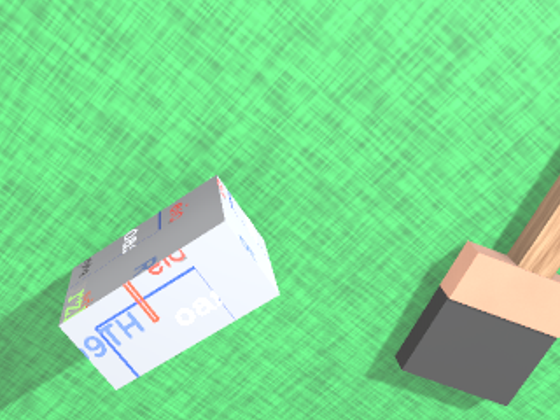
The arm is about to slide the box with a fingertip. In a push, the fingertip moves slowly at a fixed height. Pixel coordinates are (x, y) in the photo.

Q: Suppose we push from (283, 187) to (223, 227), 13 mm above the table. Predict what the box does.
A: It slides along with almost no turn.
